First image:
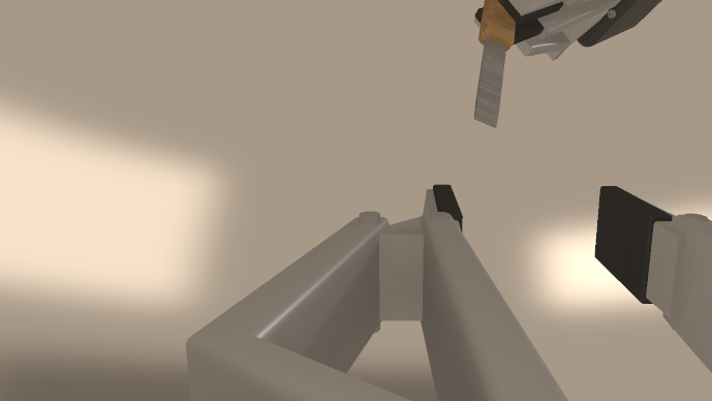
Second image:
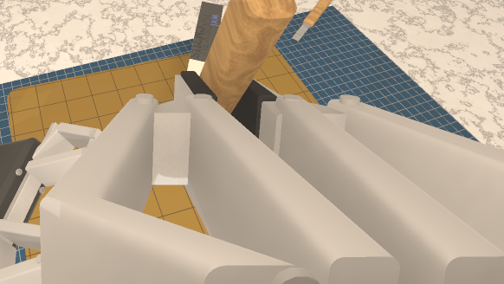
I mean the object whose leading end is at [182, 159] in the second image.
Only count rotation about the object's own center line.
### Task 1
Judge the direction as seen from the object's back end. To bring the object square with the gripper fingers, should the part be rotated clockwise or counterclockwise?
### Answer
clockwise
